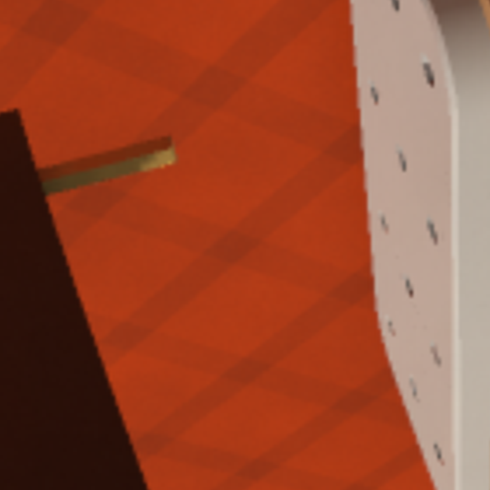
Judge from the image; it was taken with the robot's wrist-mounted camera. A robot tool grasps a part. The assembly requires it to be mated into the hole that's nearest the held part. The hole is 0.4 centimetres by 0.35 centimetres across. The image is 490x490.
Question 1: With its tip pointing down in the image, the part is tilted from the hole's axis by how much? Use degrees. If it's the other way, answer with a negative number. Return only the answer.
0
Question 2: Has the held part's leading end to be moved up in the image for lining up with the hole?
Yes
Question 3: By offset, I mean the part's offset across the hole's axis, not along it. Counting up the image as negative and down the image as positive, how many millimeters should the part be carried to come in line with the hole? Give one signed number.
-1.5 mm
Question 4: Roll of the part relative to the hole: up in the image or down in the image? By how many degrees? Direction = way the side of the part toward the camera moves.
Hard to tell from this view: somewhere between 58 deg up and 7 deg up. I'd look again from closer, or from another side.
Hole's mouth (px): (427, 69)
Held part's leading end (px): (174, 148)
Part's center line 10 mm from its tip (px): (81, 172)
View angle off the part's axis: 89 deg
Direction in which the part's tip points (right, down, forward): [0.96, -0.26, -0.08]
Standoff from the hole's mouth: 27.3 mm
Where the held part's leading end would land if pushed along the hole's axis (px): (434, 83)
